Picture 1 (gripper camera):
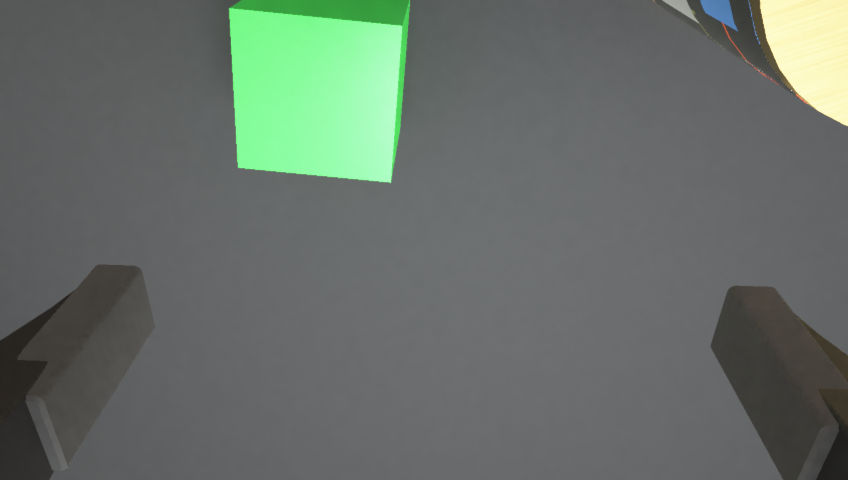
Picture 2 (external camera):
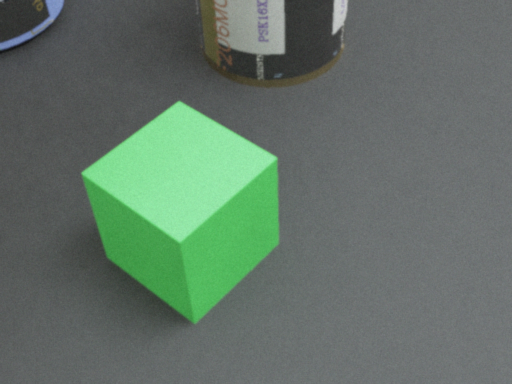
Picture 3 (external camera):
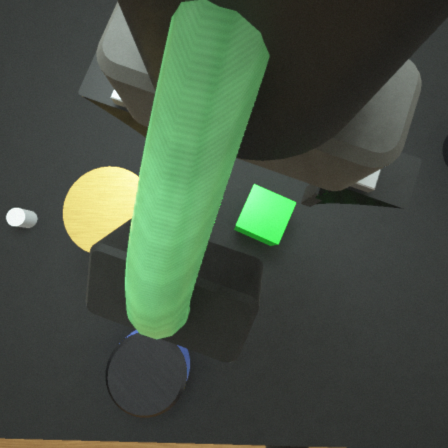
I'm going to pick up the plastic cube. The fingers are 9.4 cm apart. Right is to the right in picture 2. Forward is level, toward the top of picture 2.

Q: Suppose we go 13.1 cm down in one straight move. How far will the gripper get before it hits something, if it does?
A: About 10.0 cm
